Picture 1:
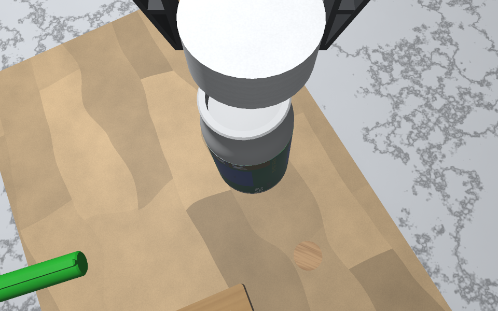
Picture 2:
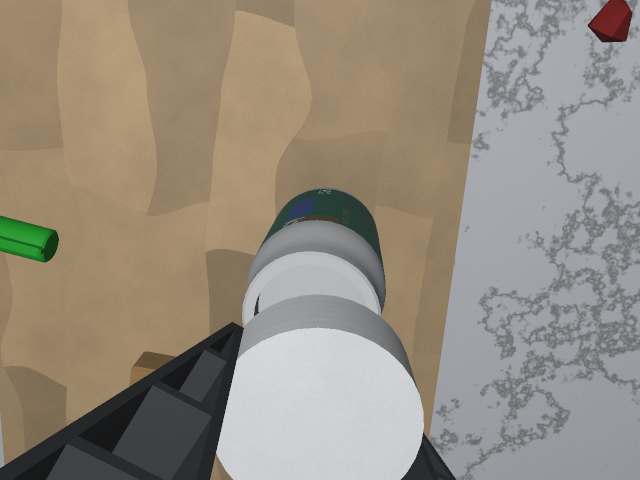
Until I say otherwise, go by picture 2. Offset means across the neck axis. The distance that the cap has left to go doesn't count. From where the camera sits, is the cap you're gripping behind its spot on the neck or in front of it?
Behind
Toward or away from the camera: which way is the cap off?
Away from the camera
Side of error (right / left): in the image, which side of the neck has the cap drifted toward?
Right
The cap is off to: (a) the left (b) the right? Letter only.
b
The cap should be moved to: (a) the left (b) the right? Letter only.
a
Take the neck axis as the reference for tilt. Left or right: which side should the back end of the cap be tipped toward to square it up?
Left
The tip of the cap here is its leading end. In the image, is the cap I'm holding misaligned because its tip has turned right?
No
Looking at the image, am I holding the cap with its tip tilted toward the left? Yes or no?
Yes
